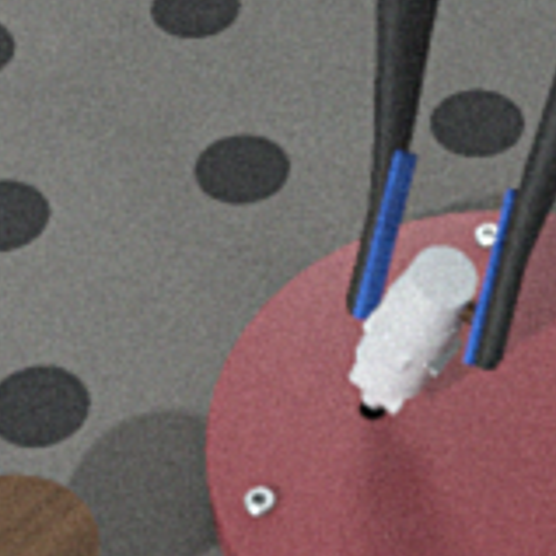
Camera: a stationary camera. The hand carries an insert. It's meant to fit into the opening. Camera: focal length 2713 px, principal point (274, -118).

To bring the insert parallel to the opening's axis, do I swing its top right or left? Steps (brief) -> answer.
Bottom at (374, 396)
30 mm back along its center line: (415, 325)
If it were straight, that would be at (369, 285)
The difference has a component of 44.2 px right
At about 5.85 px/mm, that's 44.2 / 5.85 = 7.6 mm
Its top leans asin(7.6 / 30) = 15° that way, so its bottom points left
Final answer: Left
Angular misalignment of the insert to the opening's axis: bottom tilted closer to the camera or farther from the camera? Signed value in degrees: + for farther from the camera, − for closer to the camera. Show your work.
Bottom at (374, 396)
30 mm back along its center line: (415, 325)
If it were straight, that would be at (369, 285)
The difference has a component of 33.8 px closer to the camera
At about 4.51 px/mm, that's 33.8 / 4.51 = 7.5 mm
Its top leans asin(7.5 / 30) = 14° that way, so its bottom points farther from the camera
Final answer: 14
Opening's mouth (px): (372, 409)
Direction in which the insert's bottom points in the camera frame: [-0.21, 0.56, 0.81]
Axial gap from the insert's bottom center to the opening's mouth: 2.0 mm
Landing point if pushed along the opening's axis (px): (374, 403)
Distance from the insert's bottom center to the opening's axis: 1.4 mm
